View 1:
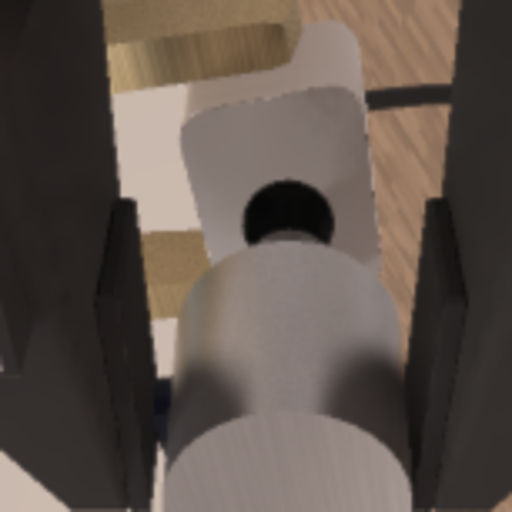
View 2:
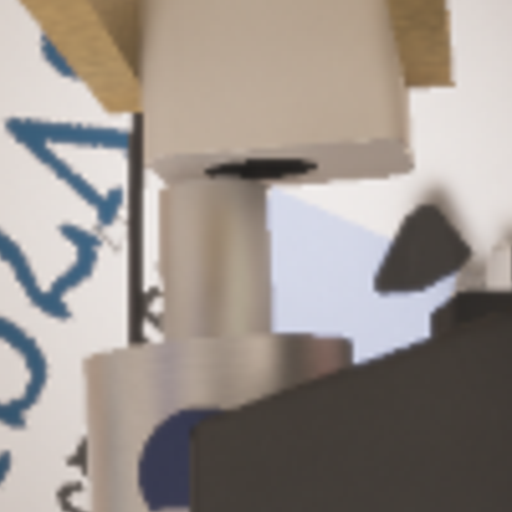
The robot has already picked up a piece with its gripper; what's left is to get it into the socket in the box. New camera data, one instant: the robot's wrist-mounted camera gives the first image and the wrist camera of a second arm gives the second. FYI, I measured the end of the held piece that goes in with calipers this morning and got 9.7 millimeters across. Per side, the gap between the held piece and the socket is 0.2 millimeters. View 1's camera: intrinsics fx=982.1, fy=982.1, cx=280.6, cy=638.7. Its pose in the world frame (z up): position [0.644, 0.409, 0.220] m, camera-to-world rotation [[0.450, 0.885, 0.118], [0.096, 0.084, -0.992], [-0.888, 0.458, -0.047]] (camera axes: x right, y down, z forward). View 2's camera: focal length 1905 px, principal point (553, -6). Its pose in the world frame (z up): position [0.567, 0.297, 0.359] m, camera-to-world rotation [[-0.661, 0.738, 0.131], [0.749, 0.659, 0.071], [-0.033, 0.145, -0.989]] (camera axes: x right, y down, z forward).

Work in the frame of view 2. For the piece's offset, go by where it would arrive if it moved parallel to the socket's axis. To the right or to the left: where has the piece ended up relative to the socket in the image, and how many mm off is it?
To the left, 4.3 mm
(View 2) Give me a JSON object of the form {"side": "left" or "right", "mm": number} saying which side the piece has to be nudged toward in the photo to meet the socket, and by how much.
{"side": "right", "mm": 4.3}
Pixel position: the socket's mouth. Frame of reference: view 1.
(288, 225)
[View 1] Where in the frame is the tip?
(289, 269)
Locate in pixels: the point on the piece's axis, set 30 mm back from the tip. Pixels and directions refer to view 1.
(287, 449)
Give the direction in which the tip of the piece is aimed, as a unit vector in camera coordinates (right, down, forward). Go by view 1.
[0.01, -0.79, 0.62]
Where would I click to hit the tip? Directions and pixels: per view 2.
(212, 187)
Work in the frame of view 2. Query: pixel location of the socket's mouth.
(261, 169)
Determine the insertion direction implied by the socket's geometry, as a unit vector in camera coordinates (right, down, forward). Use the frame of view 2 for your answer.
[-0.09, -0.96, 0.27]
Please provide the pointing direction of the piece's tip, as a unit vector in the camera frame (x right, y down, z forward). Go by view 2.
[-0.09, -0.96, 0.27]
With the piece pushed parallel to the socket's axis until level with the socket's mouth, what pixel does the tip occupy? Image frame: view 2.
(212, 172)
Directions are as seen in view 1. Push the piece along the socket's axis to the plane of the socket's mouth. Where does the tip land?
(289, 262)
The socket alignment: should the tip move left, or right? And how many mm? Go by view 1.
Left, 0.2 mm
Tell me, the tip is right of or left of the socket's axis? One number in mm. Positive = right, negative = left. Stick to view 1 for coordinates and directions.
0.2
